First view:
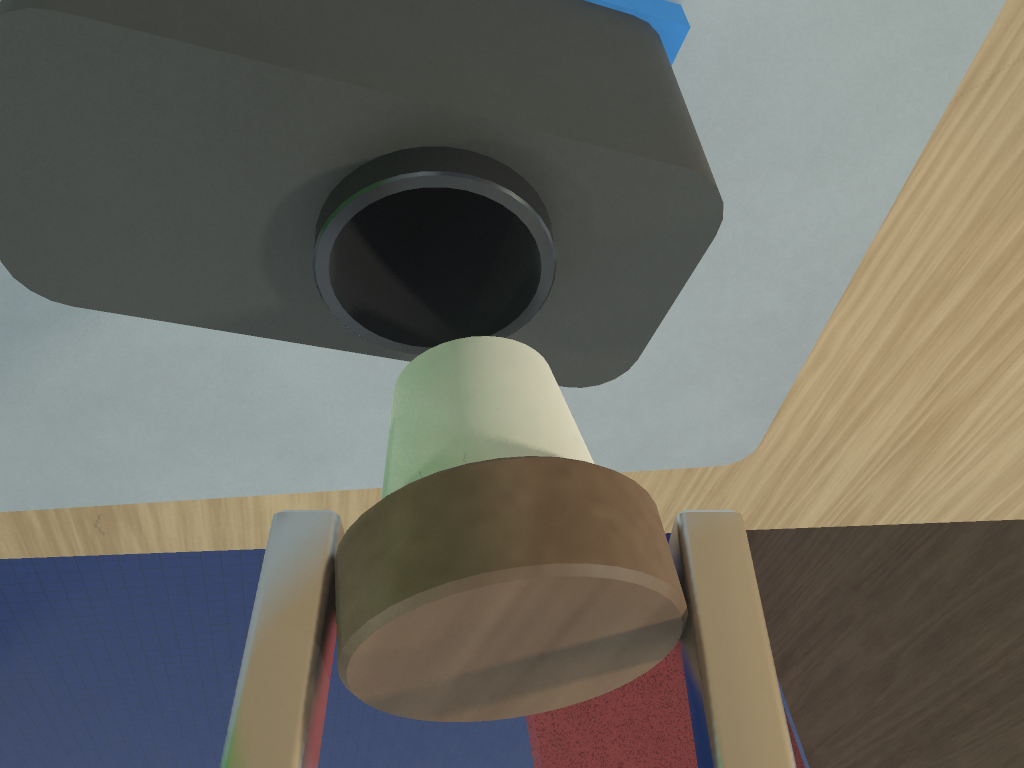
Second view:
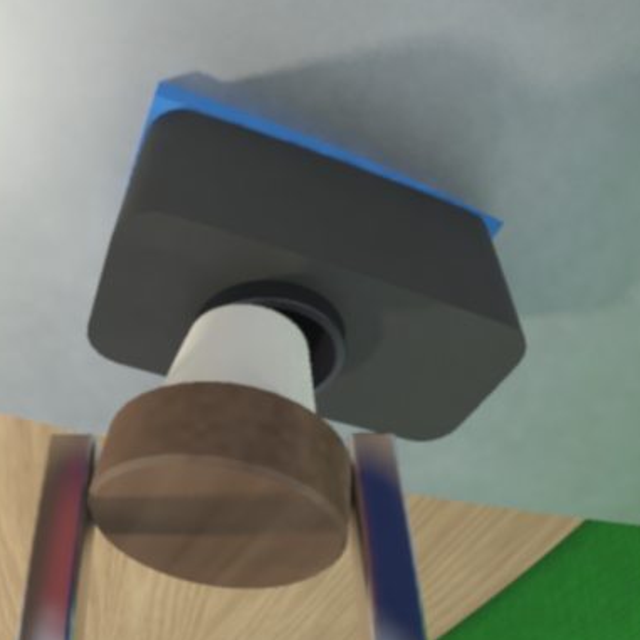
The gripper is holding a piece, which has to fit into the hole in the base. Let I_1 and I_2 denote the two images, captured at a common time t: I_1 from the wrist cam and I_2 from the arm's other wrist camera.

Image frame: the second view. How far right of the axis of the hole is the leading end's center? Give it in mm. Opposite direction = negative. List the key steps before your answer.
Leading end at [247, 349], hole at [268, 356]
Gap along the axis ≈ 11.4 mm
Pushed straight in, it lands at [250, 311]
Its miss has a component of 20.4 px left
Scale that way ≈ 4.43 px/mm
Offset = 20.4 / 4.43 = 4.6 mm
Final answer: -4.6

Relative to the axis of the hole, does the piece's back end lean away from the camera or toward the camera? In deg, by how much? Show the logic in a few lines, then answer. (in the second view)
If it were straight, the piece would be seen about 47° from end-on
It's seen about 46° from end-on
Its back end leans 47 - 46 = 1° toward the camera, so its leading end points away from the camera
Final answer: toward, 1°

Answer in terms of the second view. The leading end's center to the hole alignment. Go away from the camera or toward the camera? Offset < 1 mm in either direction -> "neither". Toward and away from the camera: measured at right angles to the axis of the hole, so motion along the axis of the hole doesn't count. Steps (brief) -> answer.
The second view: leading end at [247, 349], hole at [268, 356]
The first view: leading end at [473, 391], hole at [436, 274]
Let g be the gap along the axis, d the offset away from the second view's camera, and s the offset to the right in the second view
s ≈ -4.6 mm
In the second view it looks -1.3 mm out along the axis: 0.74 g + 0.67 d + 0.01 s = -1.3
In the first view it looks 18.1 mm out along the axis: 0.66 g - 0.75 d + 0.03 s = 18.1
Solving: g = 11.3 mm, d = -14.4 mm
Final answer: away
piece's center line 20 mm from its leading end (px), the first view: [491, 499]
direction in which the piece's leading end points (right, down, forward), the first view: [-0.15, -0.76, 0.63]
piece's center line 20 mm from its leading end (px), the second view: [234, 425]
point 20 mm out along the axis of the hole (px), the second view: [265, 426]
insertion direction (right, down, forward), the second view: [0.07, -0.72, 0.69]
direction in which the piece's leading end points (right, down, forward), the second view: [0.15, -0.70, 0.70]
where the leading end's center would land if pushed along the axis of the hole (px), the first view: [470, 338]

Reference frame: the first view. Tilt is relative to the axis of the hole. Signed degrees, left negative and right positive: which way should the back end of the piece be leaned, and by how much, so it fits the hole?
-4°
